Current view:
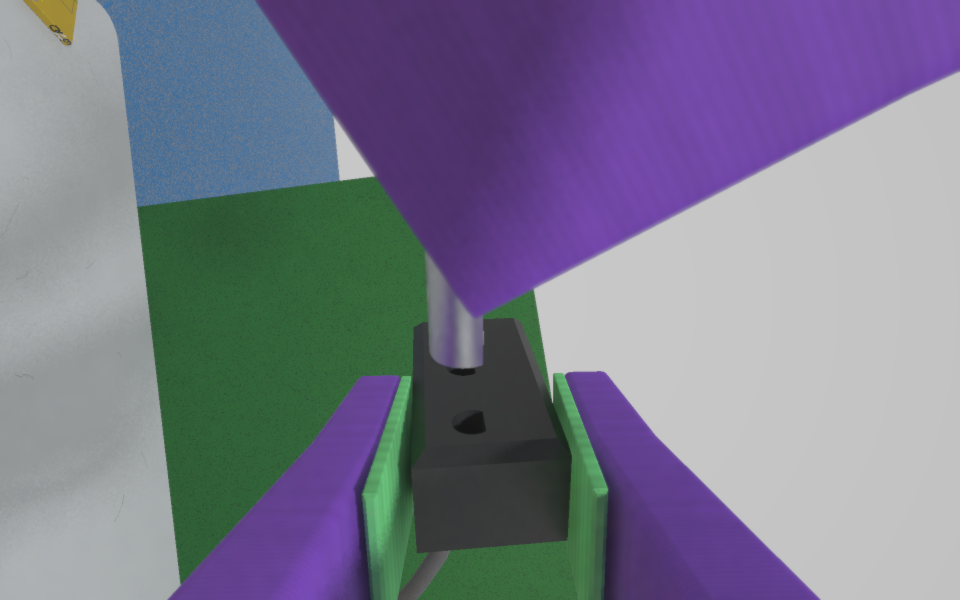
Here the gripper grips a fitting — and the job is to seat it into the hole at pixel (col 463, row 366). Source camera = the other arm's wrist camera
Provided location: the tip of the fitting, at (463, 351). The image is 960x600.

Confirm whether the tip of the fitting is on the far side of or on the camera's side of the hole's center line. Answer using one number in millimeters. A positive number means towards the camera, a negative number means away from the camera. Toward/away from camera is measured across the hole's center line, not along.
46.1
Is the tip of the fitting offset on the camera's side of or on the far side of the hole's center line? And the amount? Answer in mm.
camera's side, 46.1 mm
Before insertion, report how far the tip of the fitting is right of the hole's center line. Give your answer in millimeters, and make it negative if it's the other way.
0.0
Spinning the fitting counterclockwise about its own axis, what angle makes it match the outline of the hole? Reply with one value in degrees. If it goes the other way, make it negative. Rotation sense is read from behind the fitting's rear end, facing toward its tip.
6
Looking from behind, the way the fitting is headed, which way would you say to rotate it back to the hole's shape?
Counterclockwise.
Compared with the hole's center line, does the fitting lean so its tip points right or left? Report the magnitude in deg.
0 degrees
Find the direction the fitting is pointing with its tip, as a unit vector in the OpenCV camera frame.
[0.01, 0.92, 0.39]
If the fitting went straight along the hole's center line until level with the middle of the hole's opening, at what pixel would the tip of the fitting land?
(468, 583)
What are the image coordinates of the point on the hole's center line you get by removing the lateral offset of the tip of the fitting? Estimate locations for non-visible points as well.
(461, 215)
